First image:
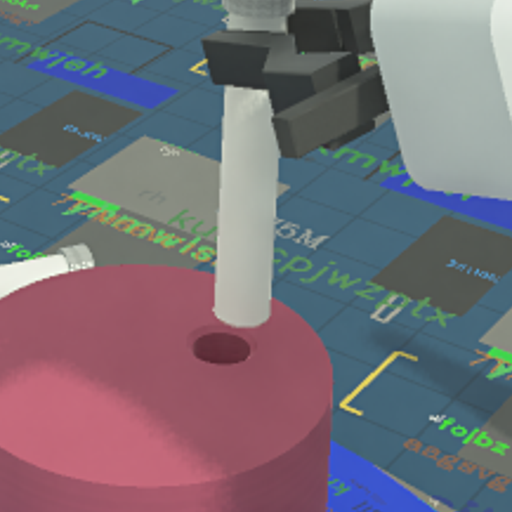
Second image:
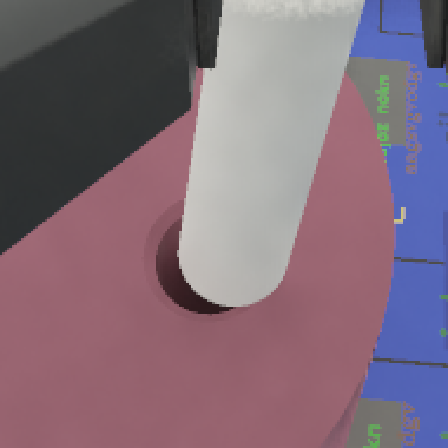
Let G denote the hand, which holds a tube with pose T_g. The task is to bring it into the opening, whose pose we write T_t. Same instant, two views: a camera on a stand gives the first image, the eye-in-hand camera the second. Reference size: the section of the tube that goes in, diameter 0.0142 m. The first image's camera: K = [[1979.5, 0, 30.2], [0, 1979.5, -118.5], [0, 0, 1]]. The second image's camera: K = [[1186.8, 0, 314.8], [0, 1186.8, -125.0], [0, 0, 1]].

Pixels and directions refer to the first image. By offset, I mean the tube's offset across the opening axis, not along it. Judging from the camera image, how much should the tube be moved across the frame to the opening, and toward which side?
5.0 mm toward the left

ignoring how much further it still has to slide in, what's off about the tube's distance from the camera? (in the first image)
it's too close

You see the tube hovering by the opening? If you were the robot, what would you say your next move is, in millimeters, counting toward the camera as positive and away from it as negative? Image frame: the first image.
-0.6 mm

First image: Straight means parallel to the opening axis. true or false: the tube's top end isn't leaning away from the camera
false

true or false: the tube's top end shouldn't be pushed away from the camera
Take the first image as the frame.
true
